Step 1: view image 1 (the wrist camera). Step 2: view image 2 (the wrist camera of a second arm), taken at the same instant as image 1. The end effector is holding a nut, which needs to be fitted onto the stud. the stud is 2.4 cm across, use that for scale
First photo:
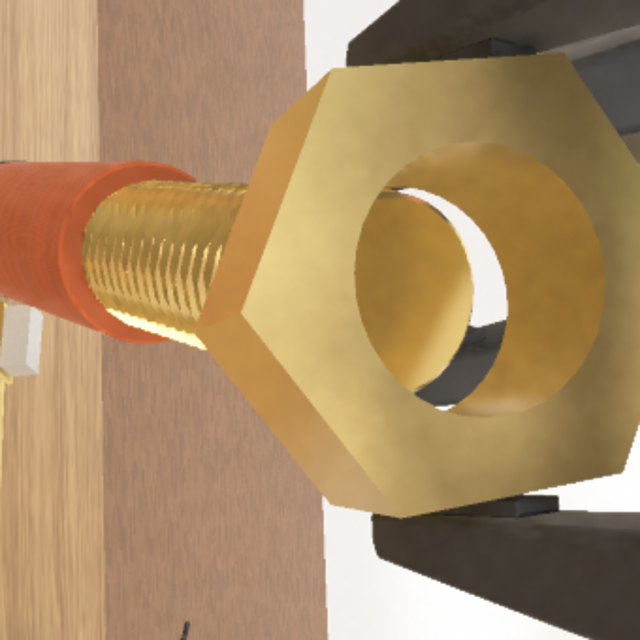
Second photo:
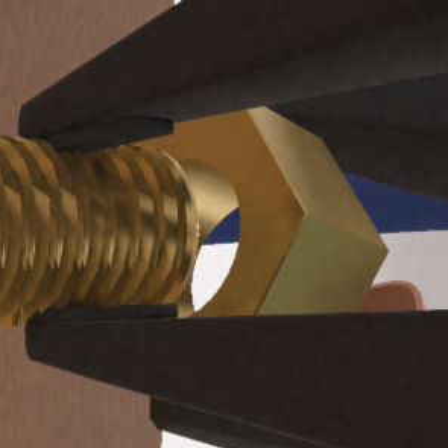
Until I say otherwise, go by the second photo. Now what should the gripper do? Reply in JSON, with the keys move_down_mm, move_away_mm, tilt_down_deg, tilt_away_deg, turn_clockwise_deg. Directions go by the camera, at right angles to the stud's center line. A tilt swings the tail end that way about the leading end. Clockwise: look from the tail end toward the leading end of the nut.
{"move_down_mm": -1.1, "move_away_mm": -3.0, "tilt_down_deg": -14, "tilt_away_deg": -7, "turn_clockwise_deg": 0}
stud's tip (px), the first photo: (391, 298)
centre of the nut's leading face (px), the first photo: (401, 303)
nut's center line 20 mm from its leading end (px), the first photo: (482, 280)
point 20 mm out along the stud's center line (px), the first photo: (498, 317)
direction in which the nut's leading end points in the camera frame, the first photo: [-0.34, -0.01, 0.94]
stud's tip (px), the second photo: (142, 233)
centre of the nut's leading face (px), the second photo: (169, 241)
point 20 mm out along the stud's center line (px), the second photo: (248, 234)
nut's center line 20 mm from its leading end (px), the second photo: (252, 273)
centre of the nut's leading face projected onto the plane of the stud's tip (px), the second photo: (128, 241)
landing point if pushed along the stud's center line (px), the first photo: (366, 297)
